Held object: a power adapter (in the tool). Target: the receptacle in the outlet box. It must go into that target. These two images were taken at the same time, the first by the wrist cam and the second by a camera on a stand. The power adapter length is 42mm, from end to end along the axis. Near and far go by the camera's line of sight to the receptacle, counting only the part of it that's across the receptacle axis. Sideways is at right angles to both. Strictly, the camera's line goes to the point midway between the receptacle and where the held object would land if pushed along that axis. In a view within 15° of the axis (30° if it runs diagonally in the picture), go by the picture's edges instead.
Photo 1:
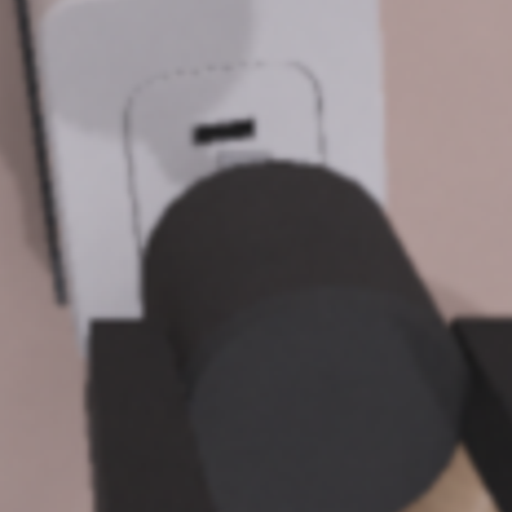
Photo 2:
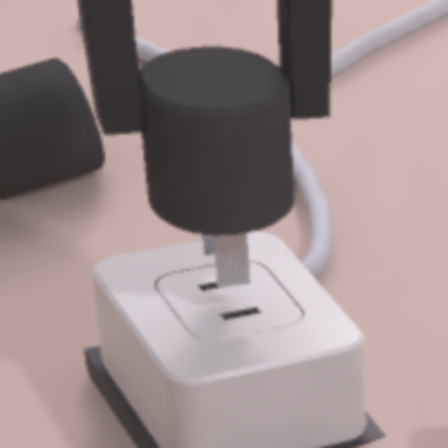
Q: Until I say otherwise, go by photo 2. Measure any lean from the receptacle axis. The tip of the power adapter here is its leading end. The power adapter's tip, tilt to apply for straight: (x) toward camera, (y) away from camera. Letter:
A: x
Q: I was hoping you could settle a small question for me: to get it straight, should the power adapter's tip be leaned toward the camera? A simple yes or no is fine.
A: Yes
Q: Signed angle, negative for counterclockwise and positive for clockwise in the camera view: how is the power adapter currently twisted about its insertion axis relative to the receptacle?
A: 9°
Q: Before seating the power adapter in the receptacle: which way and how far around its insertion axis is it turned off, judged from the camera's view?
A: clockwise 9°
